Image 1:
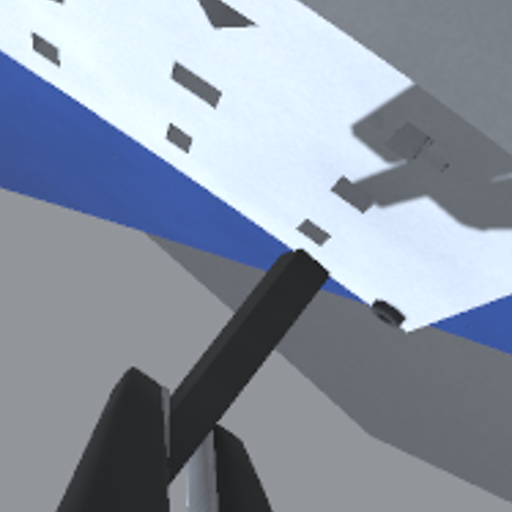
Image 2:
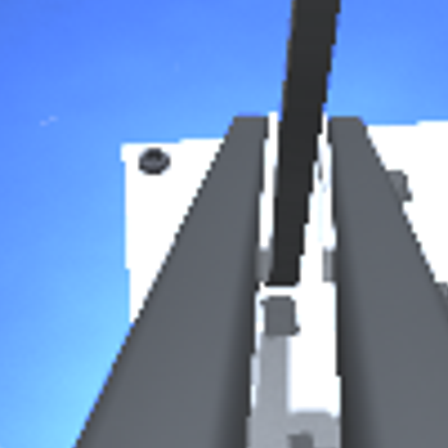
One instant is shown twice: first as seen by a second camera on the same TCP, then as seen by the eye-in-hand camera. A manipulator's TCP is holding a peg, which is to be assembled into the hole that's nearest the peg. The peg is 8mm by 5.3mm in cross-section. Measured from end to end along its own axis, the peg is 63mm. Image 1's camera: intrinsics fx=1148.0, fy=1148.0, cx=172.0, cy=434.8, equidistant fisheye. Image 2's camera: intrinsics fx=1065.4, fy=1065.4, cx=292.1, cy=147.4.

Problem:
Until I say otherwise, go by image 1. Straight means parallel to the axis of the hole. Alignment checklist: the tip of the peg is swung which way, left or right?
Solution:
right

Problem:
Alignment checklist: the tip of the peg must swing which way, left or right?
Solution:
left

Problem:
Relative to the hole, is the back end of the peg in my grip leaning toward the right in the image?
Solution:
No
